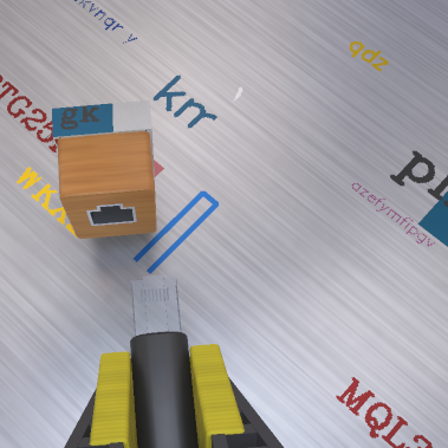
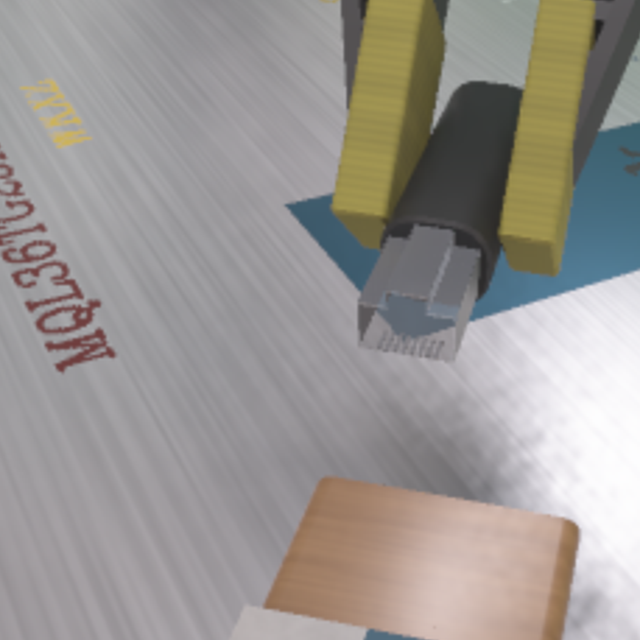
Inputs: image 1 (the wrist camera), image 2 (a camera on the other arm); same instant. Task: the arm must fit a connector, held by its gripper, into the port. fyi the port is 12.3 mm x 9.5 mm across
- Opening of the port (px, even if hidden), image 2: (444, 580)
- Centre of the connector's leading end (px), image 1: (153, 282)
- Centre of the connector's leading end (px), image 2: (406, 333)
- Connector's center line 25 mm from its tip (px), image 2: (450, 224)
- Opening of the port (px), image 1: (112, 216)
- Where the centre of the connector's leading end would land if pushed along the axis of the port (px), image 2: (341, 487)
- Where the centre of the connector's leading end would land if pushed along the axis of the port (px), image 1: (146, 192)
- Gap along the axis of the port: 26.2 mm
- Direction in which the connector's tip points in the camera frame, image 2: [-0.19, 0.66, -0.73]
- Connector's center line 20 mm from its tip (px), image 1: (160, 357)

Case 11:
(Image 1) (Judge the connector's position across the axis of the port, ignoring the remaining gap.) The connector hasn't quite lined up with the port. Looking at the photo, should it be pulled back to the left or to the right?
It should be pulled back to the left.
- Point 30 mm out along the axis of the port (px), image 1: (118, 312)

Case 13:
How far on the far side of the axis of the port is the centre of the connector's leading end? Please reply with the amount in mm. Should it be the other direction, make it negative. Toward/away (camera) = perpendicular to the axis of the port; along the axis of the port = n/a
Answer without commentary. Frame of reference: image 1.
-11.6

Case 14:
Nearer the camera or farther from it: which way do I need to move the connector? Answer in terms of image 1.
Farther from it.
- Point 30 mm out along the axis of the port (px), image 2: (495, 401)

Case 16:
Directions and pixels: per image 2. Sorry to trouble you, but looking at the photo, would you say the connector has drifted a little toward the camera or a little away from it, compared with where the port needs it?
toward

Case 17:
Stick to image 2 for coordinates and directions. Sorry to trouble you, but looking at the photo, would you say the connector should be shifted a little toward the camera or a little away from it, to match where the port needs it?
away
